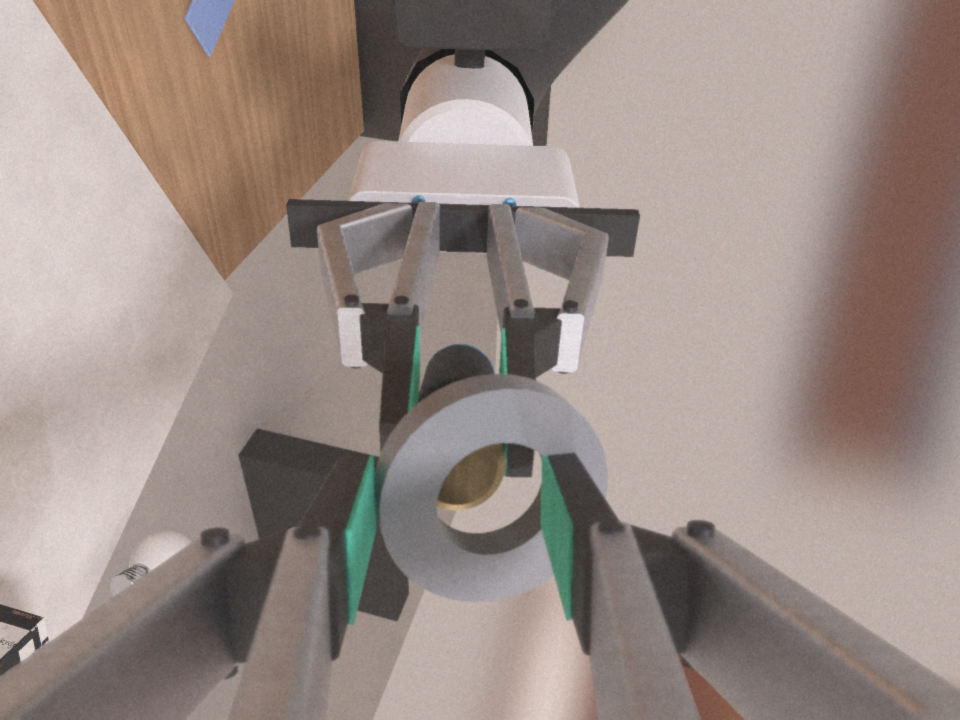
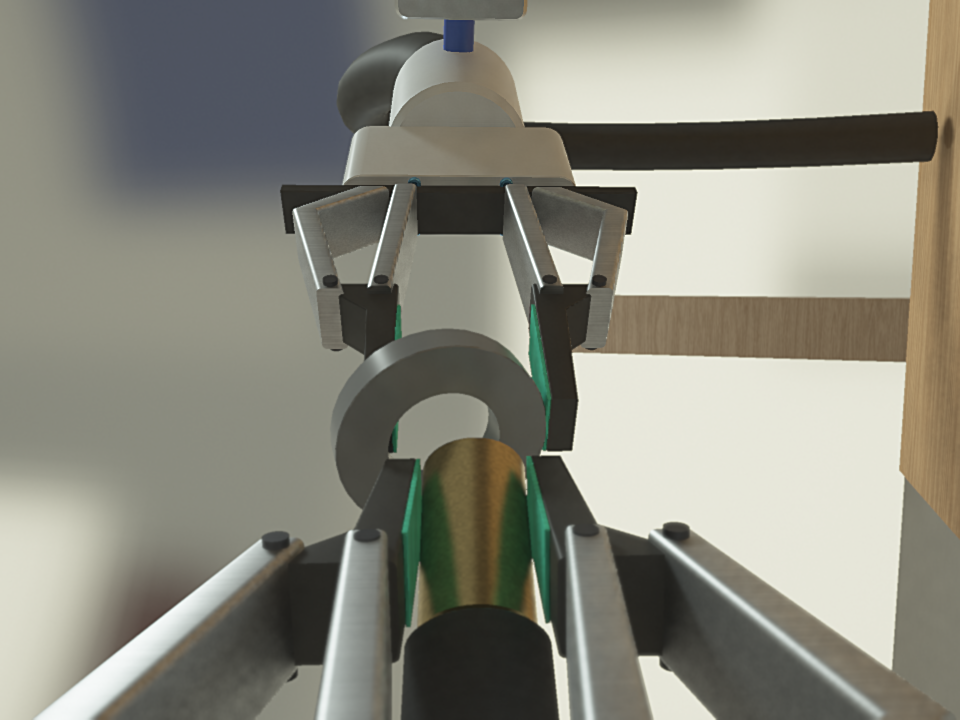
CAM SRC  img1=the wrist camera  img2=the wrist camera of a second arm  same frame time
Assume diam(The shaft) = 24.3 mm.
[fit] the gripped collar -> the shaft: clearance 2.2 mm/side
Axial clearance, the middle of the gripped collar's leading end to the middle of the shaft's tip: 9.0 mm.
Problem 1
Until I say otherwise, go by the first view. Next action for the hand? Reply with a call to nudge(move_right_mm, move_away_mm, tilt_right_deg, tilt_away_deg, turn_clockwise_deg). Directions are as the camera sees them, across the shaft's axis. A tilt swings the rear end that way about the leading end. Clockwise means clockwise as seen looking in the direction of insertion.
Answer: nudge(-6.9, -1.4, -14, -13, 0)
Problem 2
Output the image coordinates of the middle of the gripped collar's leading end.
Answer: (486, 480)
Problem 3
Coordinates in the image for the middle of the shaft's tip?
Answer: (457, 465)
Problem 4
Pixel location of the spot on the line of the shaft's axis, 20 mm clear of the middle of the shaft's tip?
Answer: (456, 488)
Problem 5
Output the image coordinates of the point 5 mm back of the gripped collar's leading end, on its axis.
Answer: (492, 490)
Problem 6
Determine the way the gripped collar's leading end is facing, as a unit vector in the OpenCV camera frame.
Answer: [-0.27, -0.33, 0.90]
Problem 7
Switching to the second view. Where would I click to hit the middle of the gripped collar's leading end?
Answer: (444, 443)
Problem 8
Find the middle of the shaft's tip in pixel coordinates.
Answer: (473, 466)
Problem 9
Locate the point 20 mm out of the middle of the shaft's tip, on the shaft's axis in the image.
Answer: (472, 409)
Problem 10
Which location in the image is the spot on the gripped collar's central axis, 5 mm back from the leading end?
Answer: (439, 433)
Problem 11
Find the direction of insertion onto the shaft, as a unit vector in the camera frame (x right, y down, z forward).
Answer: [0.03, 0.64, -0.76]
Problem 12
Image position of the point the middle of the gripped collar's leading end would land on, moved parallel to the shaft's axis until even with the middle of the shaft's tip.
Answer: (444, 470)
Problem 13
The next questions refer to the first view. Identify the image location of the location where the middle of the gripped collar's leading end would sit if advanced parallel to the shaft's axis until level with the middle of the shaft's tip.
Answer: (485, 470)
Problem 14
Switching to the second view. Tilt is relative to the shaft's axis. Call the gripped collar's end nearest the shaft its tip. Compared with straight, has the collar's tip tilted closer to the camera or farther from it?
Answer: Closer to the camera.
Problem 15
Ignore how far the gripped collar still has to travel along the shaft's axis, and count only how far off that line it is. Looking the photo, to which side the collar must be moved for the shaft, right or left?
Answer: Right
